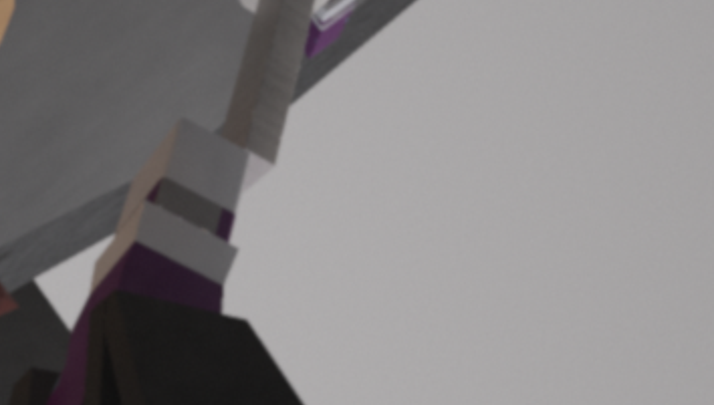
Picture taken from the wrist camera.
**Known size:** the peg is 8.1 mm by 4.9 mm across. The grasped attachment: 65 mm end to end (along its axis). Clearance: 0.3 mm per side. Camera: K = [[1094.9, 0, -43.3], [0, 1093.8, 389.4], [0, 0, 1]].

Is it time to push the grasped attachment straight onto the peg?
Not yet. Tilt the grasped attachment's back end 6° away from the camera, pivoting on its leading end. Roll it 4° clockwise, as seen from its back end. Move the grasped attachment 6.4 mm right and 3.0 mm away from the camera. Then push it straight on.
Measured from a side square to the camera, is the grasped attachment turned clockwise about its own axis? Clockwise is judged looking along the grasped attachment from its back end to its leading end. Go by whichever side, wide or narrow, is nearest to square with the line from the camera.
yes
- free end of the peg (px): (241, 173)
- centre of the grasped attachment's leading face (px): (190, 167)
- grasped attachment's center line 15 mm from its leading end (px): (165, 252)
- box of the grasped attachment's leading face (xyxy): [131, 114, 254, 215]
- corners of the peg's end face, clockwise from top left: (208, 179), (243, 148), (275, 166), (238, 196)
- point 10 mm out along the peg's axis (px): (225, 233)
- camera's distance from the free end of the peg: 14.9 cm
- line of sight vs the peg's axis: 50°
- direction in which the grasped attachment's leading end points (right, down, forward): [0.31, -0.79, 0.53]
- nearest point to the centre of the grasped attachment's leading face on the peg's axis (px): (236, 193)
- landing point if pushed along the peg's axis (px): (196, 147)
